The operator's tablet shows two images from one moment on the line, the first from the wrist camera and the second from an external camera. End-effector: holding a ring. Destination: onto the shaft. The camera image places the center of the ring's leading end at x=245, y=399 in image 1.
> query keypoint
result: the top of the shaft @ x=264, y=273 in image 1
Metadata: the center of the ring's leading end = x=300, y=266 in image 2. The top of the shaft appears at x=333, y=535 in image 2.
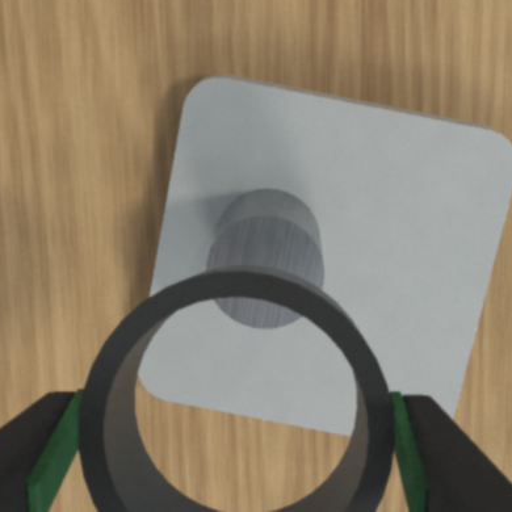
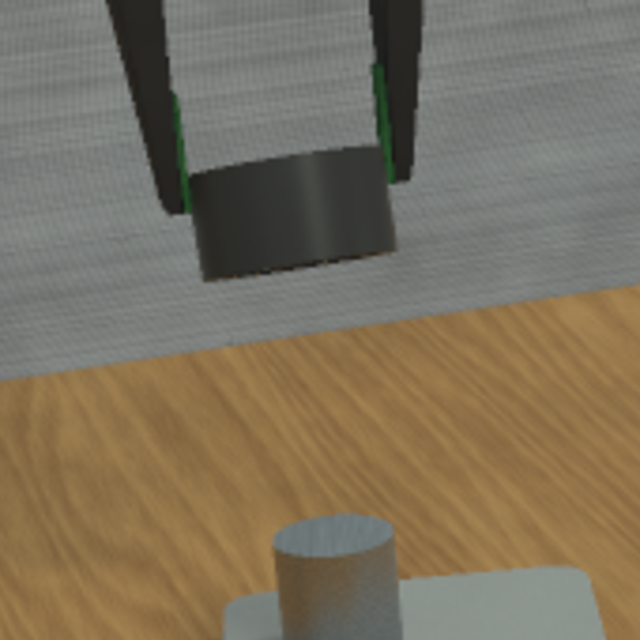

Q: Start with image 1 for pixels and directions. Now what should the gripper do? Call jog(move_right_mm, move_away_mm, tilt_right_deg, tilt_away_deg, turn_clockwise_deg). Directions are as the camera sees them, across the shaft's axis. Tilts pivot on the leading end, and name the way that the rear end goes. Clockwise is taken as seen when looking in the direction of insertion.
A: jog(1.2, -0.1, 2, 16, 0)
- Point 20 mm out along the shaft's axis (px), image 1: x=261, y=311
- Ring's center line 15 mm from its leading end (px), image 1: x=237, y=423
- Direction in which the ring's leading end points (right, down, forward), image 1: [0.04, 0.09, 1.00]
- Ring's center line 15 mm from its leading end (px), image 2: x=287, y=183
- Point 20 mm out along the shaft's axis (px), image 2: x=323, y=433
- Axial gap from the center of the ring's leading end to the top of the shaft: 51.8 mm
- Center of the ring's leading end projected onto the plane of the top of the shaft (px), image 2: x=326, y=536
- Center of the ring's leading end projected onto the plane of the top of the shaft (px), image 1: x=258, y=273
